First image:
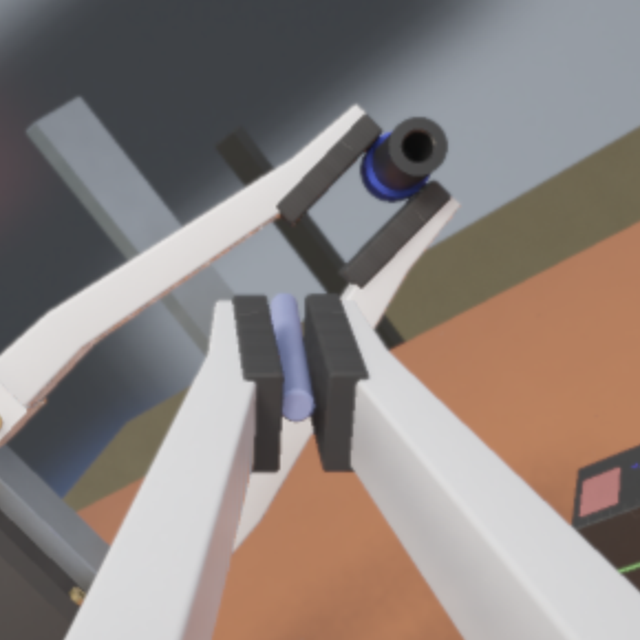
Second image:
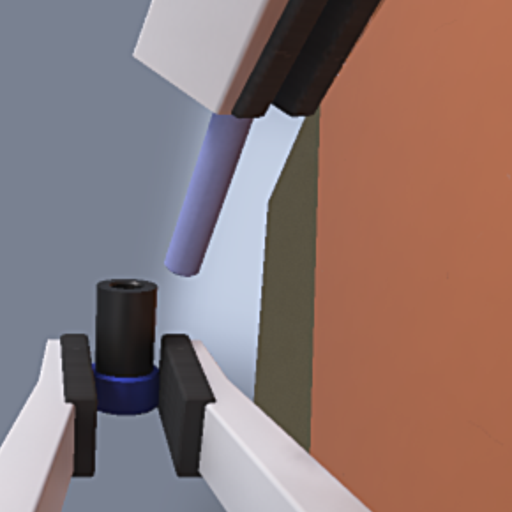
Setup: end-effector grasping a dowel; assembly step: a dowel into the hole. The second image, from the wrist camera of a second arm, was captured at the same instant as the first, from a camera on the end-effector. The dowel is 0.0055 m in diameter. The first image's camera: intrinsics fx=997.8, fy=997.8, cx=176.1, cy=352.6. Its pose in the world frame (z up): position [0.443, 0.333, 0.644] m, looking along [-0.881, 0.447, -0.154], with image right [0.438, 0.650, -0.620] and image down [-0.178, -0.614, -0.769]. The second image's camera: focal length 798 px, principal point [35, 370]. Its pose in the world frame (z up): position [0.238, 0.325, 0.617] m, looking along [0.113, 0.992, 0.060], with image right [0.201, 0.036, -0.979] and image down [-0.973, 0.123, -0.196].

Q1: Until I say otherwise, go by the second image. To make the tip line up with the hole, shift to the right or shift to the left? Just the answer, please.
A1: left

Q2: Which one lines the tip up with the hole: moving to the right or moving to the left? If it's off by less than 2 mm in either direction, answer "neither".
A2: left

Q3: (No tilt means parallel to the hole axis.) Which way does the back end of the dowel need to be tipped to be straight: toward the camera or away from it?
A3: The back end needs to be tipped away from the camera.

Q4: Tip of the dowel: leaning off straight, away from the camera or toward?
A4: Away

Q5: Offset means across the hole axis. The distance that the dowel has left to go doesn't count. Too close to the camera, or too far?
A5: Too close.

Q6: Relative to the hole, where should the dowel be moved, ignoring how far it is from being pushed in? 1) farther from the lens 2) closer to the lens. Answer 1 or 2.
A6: 1

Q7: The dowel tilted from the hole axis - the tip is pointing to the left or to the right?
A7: left

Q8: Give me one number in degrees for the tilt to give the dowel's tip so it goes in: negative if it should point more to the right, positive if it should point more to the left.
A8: -13°
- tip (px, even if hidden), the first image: [284, 305]
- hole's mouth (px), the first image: [418, 146]
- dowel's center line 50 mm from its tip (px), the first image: [294, 392]
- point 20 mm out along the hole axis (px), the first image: [442, 123]
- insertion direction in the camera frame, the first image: [0.00, 0.02, 1.00]
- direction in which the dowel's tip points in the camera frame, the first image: [0.07, -0.33, 0.94]
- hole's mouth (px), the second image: [126, 285]
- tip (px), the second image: [180, 269]
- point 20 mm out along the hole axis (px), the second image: [130, 191]
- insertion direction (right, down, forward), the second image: [0.00, 0.95, 0.32]
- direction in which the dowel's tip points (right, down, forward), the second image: [-0.19, 0.79, 0.58]
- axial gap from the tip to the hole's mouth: 13.3 mm
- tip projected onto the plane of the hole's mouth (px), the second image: [176, 351]
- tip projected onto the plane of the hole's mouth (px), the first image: [277, 309]

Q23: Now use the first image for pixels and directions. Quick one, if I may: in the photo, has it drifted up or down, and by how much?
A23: Down, 36.3 mm

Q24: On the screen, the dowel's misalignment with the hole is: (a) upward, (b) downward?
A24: (b) downward

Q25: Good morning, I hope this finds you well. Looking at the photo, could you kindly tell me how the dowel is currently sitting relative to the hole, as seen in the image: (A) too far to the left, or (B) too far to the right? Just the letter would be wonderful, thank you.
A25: A

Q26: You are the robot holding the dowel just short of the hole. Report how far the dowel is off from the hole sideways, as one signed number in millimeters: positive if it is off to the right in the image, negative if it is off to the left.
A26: -31.4 mm

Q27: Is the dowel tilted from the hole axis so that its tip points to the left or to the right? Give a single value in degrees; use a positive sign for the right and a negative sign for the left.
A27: 4

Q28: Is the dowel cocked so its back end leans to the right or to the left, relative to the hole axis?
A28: left
